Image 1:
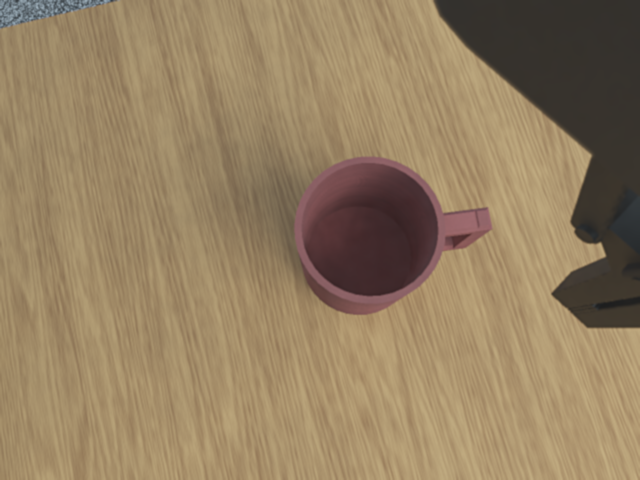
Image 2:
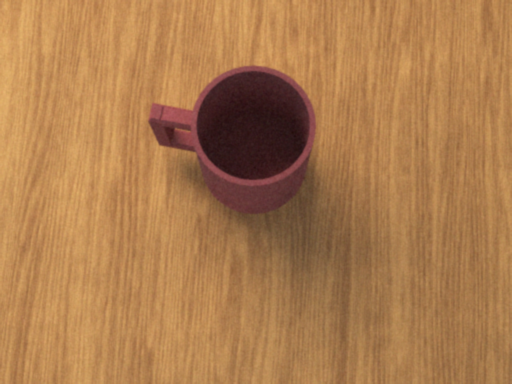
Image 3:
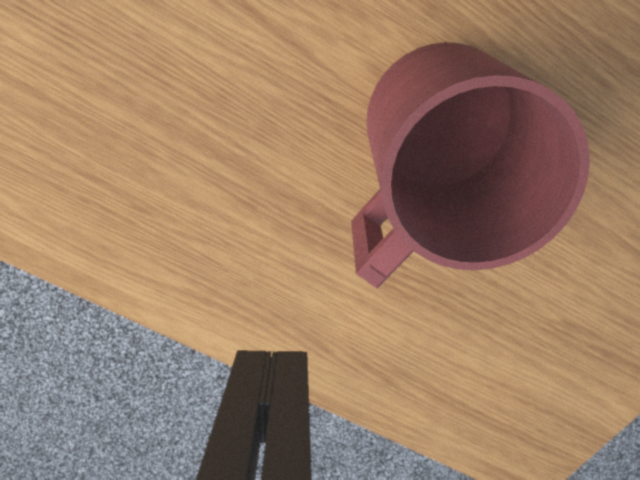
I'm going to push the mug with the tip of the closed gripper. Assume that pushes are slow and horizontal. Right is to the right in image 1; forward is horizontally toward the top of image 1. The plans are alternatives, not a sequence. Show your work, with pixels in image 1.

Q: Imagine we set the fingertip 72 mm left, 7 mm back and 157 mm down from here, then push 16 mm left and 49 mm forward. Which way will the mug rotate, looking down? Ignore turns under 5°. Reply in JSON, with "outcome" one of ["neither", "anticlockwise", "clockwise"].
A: Center of mass: [372, 245]
Path: [329, 336] to [302, 253]
Looking along the push, its line passes 41 mm left of the center of mass.
Pushing on the left turns it clockwise.
Answer: {"outcome": "clockwise"}

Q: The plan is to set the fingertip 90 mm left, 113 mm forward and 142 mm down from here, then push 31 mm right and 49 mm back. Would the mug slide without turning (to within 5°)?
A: Center of mass: [372, 245]
Path: [298, 131] to [351, 211]
Looking along the push, its line passes 1 mm right of the center of mass.
That leaves almost no lever to turn it.
Answer: Yes

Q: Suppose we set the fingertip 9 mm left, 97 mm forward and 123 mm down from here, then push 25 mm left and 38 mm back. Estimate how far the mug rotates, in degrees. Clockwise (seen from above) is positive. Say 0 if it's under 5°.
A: Center of mass: [372, 245]
Path: [443, 144] to [400, 210]
Looking along the push, its line passes 3 mm left of the center of mass.
That leaves almost no lever to turn it.
Answer: 0
